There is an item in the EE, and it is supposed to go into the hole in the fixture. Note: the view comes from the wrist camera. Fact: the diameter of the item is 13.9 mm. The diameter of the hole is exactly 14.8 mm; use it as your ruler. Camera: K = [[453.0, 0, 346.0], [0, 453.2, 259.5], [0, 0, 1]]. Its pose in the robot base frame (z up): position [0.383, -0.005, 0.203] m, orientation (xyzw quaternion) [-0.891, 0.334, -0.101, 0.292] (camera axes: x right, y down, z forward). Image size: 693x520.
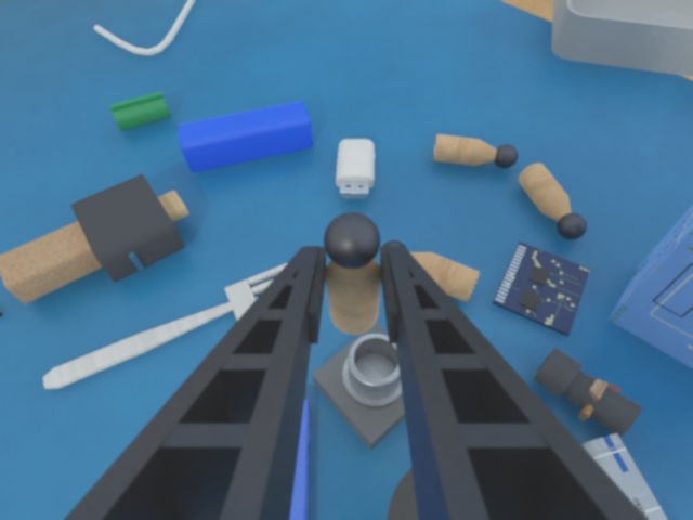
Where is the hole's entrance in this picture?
[376, 358]
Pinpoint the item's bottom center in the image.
[354, 312]
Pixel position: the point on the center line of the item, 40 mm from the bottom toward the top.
[351, 232]
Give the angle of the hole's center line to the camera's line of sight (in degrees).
24°
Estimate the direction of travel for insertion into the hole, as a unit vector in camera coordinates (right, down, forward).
[0.01, 0.59, 0.81]
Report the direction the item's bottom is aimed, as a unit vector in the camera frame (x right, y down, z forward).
[0.03, 0.53, 0.85]
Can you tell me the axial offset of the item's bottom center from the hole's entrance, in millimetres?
26.2 mm
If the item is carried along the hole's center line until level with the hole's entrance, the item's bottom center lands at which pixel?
[354, 351]
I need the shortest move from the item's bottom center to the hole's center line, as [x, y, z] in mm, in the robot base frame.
[3.9, -6.5, 0.0]
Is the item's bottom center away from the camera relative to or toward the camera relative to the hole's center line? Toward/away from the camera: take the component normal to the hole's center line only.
Away
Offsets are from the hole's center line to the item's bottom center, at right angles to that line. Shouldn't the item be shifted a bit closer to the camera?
Yes
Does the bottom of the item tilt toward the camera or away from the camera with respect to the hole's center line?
Away
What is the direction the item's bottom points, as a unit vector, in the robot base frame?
[0.06, 0.05, -1.00]
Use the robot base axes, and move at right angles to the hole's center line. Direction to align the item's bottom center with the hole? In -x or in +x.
+x
